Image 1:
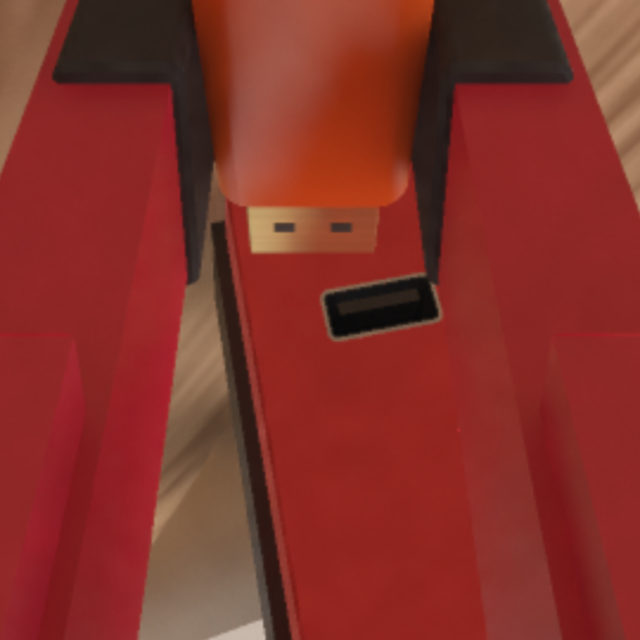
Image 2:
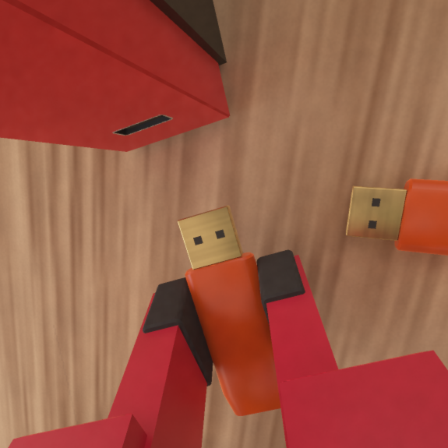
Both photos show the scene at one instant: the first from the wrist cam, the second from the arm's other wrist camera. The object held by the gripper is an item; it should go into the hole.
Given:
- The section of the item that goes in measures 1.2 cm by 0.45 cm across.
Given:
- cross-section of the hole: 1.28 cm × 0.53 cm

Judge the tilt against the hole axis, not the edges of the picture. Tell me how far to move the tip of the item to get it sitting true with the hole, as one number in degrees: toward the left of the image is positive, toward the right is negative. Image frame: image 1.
3°
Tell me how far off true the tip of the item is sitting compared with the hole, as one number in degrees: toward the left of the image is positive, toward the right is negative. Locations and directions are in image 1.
-3°
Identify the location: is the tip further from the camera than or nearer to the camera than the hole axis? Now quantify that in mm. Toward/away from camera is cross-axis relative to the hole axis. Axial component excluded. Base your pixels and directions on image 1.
3 mm nearer
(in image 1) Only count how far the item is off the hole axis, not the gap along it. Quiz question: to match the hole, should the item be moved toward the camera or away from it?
Away from it
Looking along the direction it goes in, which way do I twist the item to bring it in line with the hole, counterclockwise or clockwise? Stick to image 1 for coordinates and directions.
Twist it 12° counterclockwise.
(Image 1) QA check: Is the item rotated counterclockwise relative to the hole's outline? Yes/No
No
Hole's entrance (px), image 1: (381, 306)
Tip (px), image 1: (312, 232)
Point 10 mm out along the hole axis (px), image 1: (390, 269)
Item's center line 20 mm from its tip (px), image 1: (312, 125)
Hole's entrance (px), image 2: (142, 125)
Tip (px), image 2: (203, 212)
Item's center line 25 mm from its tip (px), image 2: (233, 312)
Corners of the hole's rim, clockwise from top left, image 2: (112, 132), (161, 114), (172, 118), (126, 135)
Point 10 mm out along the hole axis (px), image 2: (154, 169)
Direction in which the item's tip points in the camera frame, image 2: [-0.28, -0.95, -0.16]
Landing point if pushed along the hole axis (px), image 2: (178, 112)
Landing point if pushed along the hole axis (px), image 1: (303, 319)
